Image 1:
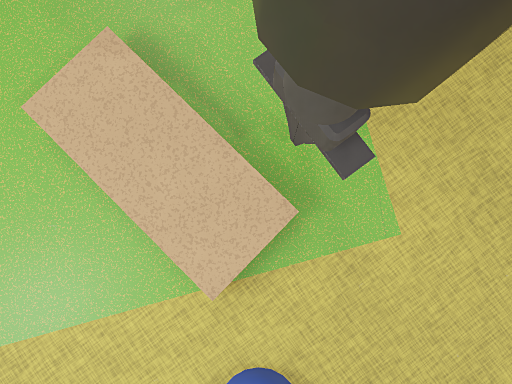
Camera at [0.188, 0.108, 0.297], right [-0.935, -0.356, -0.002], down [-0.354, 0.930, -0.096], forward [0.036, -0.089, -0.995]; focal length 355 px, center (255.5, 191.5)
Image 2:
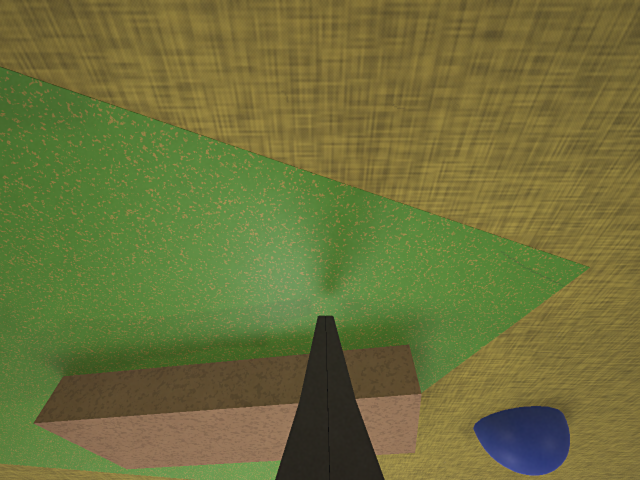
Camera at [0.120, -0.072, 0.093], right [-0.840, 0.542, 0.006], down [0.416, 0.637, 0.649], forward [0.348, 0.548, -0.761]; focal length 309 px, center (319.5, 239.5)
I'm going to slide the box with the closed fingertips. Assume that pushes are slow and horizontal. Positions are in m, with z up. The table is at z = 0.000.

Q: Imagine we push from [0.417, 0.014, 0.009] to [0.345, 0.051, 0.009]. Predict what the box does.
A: It slides along with almost no turn.
